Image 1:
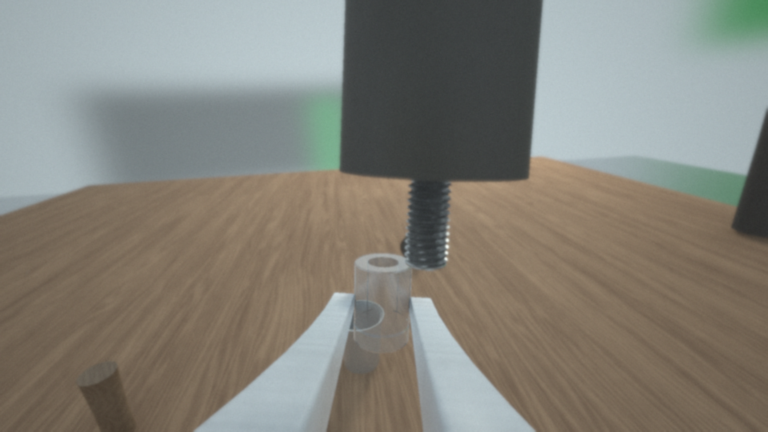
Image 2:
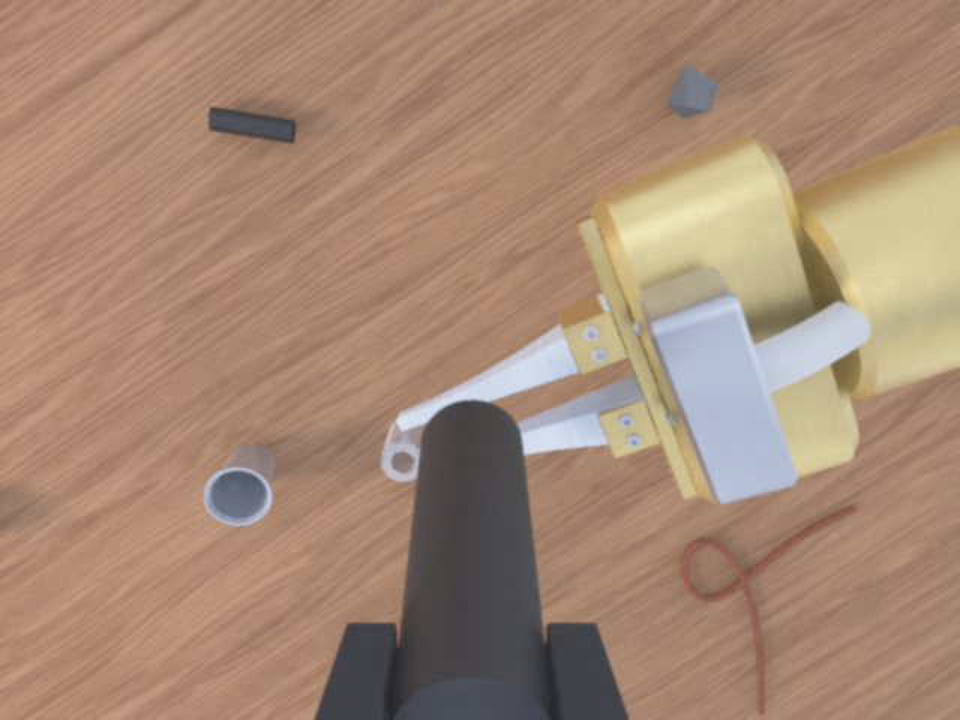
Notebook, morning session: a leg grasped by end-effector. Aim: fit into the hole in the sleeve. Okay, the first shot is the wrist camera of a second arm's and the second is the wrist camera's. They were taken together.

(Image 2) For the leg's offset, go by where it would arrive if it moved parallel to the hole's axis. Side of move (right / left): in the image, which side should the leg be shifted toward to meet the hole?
Left
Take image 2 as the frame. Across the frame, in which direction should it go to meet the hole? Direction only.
left
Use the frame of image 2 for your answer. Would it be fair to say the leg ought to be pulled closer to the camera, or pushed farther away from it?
pushed
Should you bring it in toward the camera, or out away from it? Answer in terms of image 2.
Out away from it
